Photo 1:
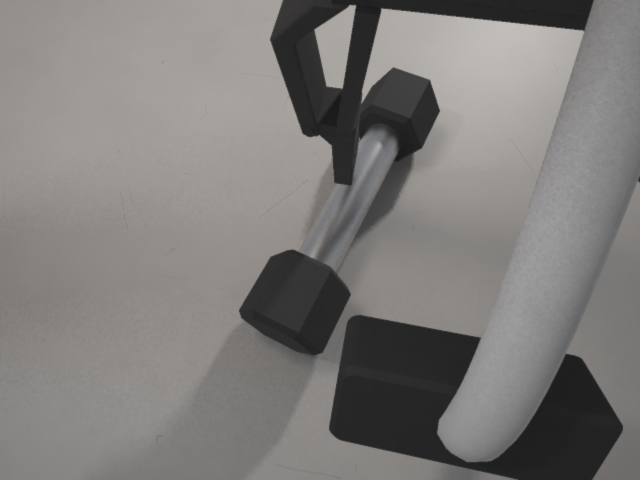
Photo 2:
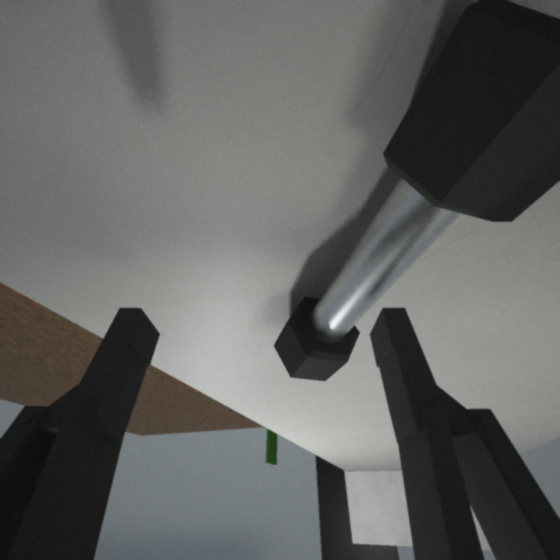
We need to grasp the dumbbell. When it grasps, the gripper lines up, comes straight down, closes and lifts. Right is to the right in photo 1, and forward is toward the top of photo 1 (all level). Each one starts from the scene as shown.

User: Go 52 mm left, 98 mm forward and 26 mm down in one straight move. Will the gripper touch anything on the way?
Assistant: Yes

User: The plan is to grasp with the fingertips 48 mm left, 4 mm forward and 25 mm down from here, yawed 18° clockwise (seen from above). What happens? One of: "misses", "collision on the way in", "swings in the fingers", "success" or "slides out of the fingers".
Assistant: success

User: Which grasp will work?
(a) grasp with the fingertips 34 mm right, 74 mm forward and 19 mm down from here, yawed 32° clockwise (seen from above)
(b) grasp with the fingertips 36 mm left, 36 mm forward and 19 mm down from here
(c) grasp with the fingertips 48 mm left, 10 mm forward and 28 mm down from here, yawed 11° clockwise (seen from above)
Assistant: (c)

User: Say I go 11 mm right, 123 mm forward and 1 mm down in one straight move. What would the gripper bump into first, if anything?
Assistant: Nothing

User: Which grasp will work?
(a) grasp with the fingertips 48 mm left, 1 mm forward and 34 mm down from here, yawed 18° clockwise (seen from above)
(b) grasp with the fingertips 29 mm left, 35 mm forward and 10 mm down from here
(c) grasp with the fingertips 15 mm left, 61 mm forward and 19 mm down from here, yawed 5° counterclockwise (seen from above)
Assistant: (a)
